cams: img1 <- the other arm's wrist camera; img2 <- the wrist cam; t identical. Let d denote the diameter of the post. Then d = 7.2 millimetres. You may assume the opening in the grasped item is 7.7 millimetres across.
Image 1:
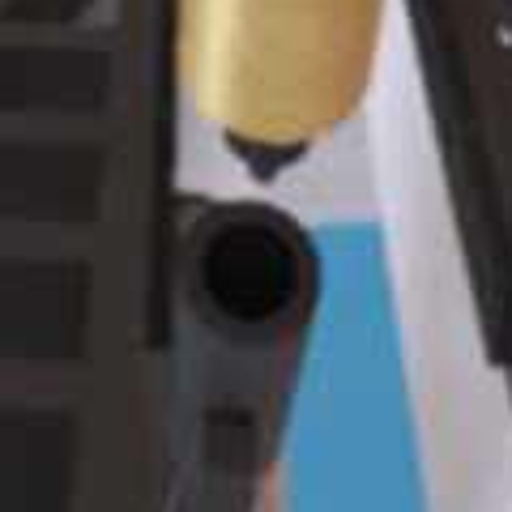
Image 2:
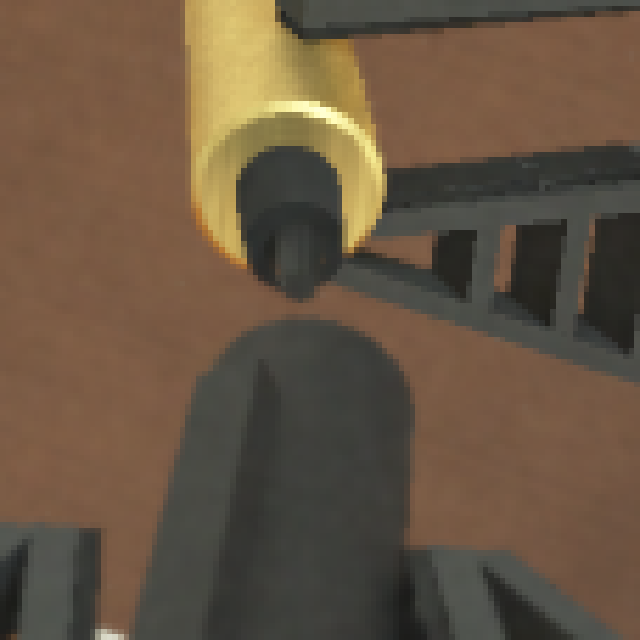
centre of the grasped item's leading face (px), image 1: (249, 270)
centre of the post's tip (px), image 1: (262, 171)
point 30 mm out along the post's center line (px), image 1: (243, 364)
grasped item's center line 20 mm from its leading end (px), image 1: (237, 352)
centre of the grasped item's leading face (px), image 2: (307, 409)
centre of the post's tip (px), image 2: (300, 286)
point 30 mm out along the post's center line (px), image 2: (338, 569)
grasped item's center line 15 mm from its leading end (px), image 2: (284, 562)
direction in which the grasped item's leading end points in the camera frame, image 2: [0.18, -0.40, 0.90]
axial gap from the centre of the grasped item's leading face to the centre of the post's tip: 15.2 mm
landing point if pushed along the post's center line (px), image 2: (292, 283)
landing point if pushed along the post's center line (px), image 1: (260, 164)

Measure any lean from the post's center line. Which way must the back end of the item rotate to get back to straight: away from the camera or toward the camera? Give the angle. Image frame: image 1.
Toward the camera, 8°

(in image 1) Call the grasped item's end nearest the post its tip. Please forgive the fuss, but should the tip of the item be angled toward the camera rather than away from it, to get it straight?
No
